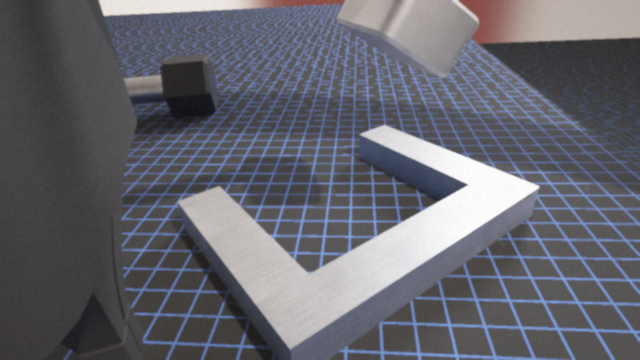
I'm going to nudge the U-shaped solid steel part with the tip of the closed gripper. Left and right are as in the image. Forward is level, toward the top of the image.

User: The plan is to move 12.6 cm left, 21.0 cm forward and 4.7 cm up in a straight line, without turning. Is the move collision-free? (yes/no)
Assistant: yes
